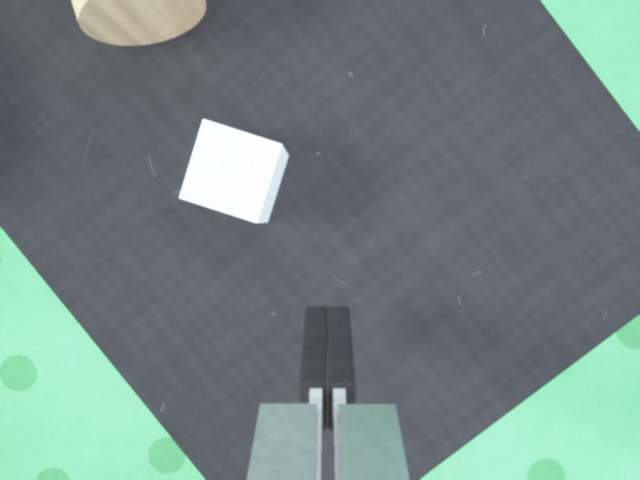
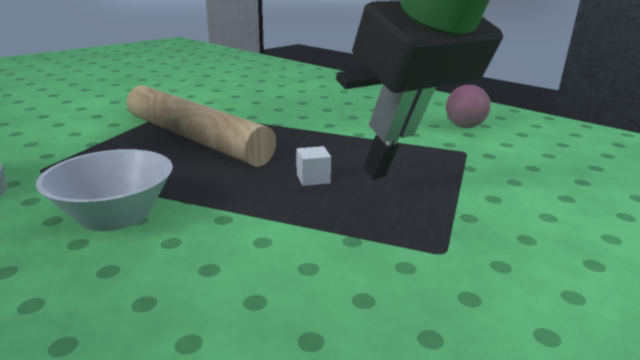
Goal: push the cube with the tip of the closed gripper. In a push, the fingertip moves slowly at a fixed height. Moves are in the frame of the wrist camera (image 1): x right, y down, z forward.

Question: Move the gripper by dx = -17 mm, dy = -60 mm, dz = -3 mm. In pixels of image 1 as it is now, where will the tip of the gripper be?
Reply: (274, 142)

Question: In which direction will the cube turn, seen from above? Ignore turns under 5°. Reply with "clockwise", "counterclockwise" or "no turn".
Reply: counterclockwise

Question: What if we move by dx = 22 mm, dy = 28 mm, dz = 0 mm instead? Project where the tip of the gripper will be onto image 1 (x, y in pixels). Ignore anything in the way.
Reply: (392, 411)
